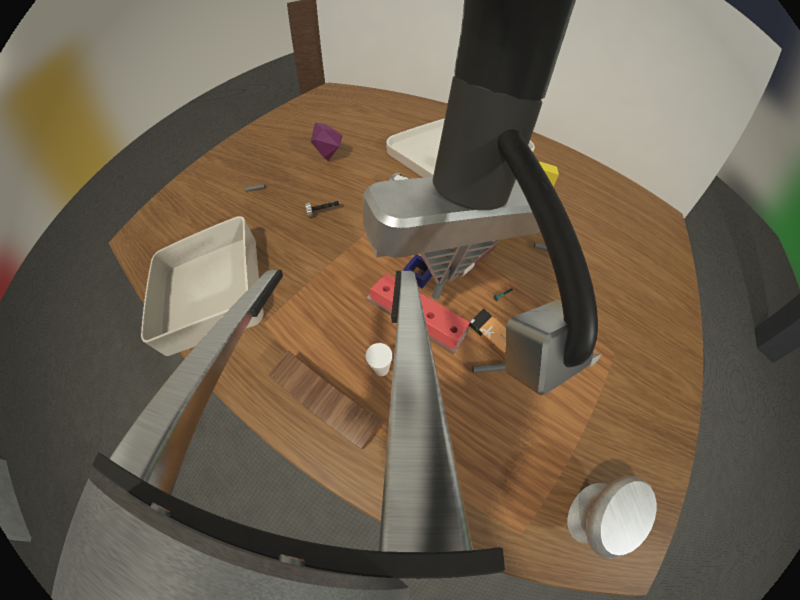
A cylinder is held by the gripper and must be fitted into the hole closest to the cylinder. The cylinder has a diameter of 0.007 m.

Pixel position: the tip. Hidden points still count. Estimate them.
[435, 296]
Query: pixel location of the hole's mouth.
[430, 315]
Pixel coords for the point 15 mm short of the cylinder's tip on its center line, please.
[440, 284]
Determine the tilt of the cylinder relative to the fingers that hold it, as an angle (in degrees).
4 deg
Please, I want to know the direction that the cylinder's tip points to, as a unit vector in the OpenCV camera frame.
[-0.18, 0.67, 0.72]
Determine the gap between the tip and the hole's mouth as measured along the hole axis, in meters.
0.029 m
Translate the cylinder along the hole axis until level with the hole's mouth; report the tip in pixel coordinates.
[429, 315]
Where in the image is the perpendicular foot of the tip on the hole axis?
[436, 296]
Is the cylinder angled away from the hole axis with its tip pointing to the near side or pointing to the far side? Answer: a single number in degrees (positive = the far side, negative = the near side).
-3
